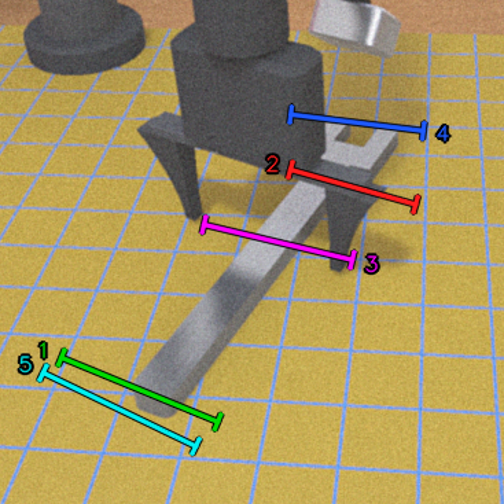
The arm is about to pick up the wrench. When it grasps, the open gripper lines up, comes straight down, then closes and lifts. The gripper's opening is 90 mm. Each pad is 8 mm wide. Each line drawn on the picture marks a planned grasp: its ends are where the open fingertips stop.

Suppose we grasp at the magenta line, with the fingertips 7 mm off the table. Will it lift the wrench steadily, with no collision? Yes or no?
Yes
